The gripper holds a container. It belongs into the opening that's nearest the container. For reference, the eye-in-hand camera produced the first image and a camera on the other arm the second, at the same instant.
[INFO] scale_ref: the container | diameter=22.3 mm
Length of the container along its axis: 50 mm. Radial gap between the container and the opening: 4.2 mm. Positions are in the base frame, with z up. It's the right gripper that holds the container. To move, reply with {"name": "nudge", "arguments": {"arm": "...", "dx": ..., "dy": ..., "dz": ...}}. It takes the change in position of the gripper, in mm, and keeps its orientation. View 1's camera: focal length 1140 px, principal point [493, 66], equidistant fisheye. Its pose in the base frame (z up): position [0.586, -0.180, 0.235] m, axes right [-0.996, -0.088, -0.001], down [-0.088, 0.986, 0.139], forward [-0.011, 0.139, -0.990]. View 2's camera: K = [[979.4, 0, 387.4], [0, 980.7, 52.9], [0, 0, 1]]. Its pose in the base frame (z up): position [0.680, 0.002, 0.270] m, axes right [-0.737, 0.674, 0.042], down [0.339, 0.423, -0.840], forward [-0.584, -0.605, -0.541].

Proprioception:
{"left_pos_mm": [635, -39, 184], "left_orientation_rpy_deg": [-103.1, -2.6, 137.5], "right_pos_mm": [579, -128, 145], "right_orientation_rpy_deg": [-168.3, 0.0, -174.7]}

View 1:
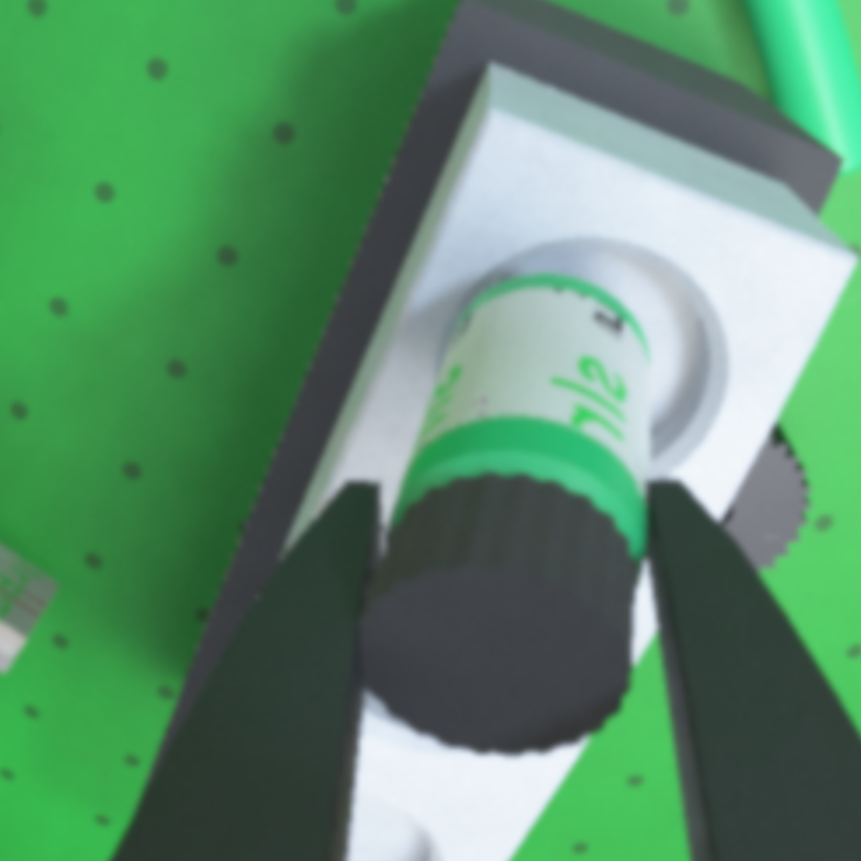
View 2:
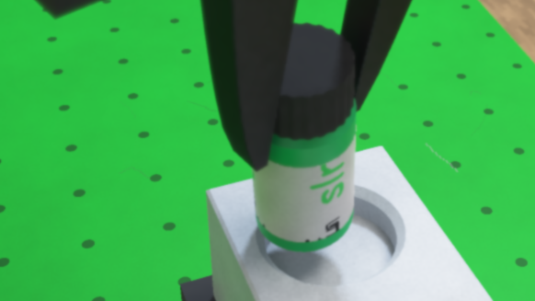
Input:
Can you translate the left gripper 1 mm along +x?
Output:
{"name": "nudge", "arguments": {"arm": "left", "dx": 1, "dy": 0, "dz": 0}}

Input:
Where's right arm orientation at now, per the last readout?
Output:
[-168.3, 0.0, -174.7]
